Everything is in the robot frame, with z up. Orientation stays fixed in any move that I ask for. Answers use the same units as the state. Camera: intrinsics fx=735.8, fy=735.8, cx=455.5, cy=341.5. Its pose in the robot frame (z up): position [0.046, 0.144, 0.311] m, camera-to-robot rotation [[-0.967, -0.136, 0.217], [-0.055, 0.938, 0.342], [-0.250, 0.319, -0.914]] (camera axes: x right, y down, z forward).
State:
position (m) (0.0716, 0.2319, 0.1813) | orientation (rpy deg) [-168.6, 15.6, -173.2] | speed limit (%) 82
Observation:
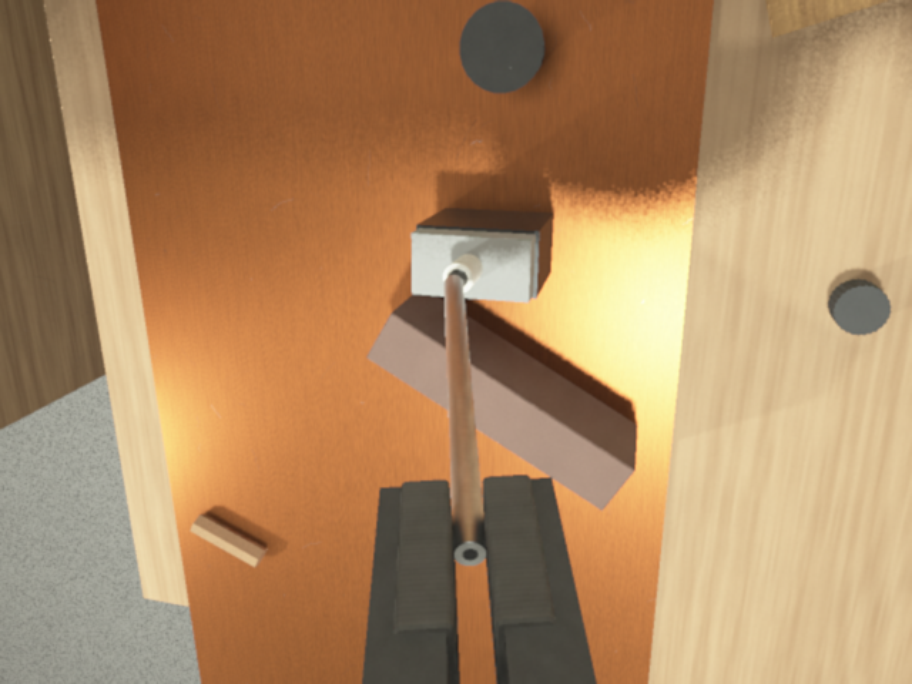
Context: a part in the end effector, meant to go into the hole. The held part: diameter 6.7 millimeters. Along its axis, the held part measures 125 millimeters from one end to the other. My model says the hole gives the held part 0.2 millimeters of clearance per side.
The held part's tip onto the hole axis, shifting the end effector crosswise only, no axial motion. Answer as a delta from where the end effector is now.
(-0.0006, -0.0009, 0.0000)
